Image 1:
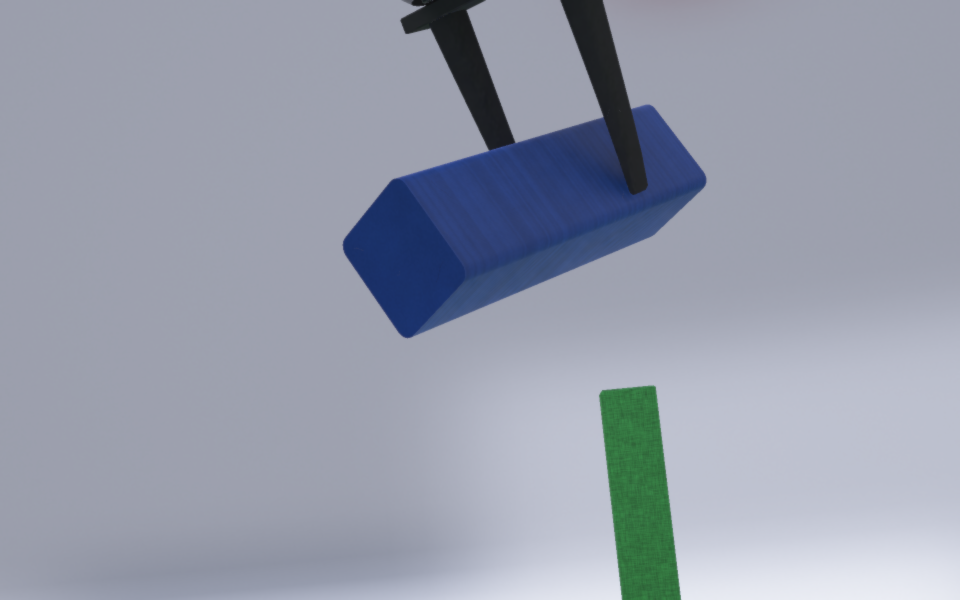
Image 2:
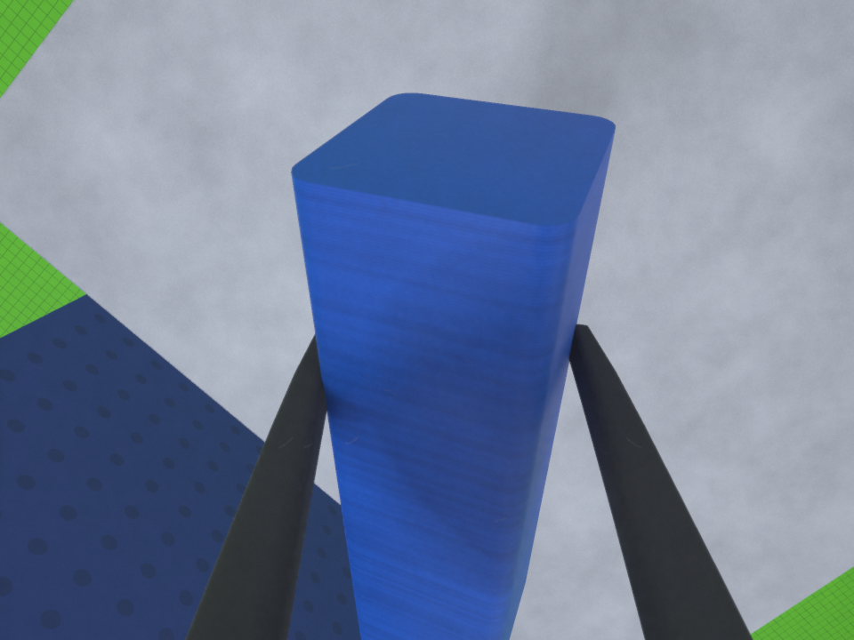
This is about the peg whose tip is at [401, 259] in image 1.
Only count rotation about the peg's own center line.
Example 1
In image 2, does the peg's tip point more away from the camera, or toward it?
away
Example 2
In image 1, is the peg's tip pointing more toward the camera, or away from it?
toward
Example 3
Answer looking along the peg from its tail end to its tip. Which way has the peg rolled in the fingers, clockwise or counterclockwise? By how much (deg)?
clockwise, 21.9°
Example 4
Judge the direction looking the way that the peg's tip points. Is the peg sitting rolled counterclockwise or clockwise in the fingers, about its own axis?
clockwise
